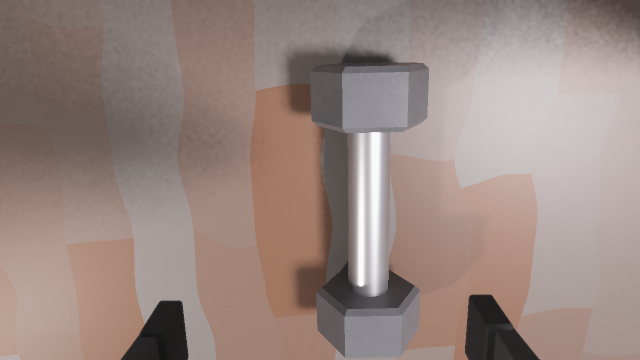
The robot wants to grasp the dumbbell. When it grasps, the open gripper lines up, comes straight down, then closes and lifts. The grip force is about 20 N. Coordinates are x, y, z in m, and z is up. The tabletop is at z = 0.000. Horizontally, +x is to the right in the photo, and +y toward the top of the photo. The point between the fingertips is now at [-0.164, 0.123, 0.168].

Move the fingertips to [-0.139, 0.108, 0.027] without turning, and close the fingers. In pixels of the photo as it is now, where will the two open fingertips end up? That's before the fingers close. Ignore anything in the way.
[297, 210] and [434, 207]

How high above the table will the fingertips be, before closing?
0.027 m

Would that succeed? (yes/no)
yes
